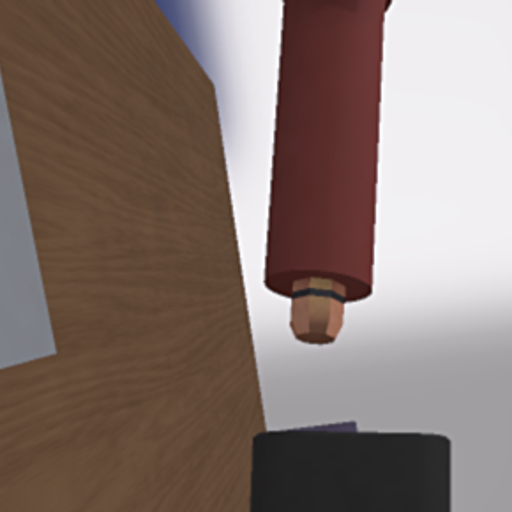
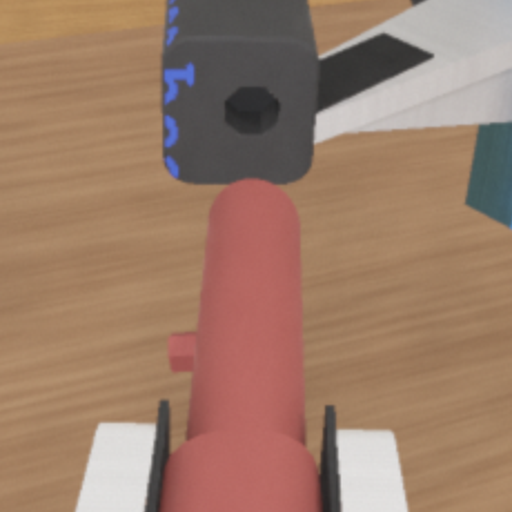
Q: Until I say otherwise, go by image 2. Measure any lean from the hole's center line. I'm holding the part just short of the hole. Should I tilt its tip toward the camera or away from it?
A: Toward the camera.
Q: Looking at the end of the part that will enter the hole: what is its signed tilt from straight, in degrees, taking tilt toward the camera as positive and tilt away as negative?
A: -2°
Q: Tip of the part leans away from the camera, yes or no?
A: Yes
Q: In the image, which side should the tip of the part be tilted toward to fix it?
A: Left
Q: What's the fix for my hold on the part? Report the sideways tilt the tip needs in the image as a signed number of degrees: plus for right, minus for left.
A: -3°
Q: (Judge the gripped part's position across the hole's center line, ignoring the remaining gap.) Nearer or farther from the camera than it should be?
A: farther
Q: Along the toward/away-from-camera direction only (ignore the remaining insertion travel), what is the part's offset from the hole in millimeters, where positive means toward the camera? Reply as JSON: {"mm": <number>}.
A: {"mm": -4.2}
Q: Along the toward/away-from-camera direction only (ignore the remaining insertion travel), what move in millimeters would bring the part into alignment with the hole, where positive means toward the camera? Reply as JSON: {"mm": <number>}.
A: {"mm": 4.2}
